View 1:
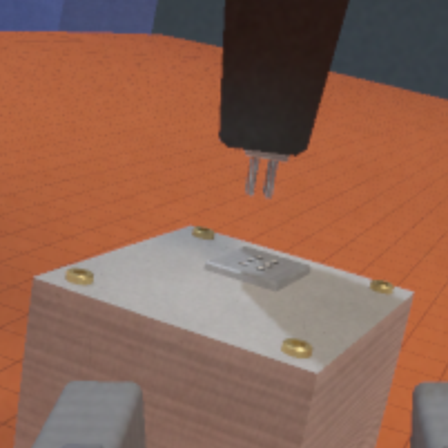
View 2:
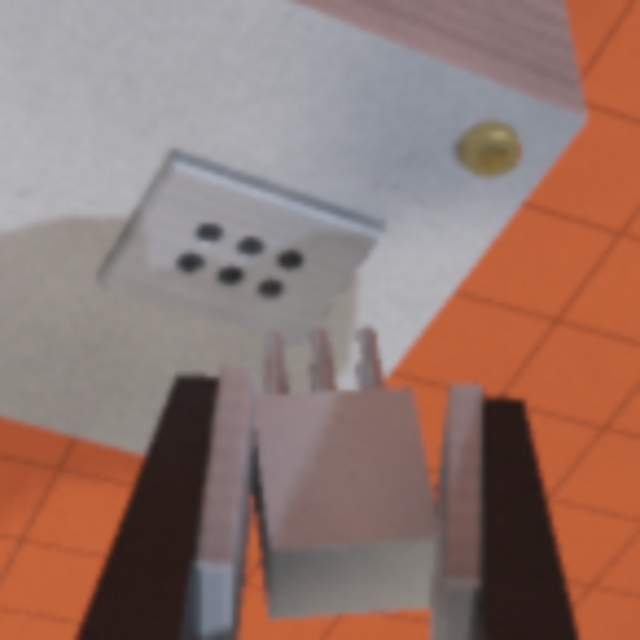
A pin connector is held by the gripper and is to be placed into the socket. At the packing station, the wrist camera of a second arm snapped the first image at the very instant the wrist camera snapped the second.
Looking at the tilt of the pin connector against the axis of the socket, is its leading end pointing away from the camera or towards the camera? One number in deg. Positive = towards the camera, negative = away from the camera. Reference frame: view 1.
3
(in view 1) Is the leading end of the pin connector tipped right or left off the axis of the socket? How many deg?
Right, 1°
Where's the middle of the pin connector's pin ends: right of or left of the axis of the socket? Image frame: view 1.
Left
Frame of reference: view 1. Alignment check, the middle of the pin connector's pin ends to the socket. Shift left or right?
Right
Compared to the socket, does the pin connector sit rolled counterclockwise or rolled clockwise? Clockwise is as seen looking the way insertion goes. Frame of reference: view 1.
Counterclockwise
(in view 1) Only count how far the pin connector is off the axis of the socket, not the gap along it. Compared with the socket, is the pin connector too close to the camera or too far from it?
Too far
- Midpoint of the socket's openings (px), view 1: [260, 263]
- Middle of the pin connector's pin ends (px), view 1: [258, 193]
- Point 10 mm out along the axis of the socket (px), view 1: [270, 211]
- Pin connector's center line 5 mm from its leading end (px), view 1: [262, 167]
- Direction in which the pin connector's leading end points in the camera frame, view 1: [-0.19, 0.95, 0.25]
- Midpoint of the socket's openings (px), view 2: [241, 262]
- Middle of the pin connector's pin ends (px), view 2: [318, 351]
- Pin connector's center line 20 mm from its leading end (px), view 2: [350, 563]
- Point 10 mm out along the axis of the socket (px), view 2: [245, 356]
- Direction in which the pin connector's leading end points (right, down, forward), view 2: [-0.17, -0.78, 0.61]
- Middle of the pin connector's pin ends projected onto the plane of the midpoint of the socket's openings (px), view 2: [310, 239]
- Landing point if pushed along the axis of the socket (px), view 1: [246, 253]
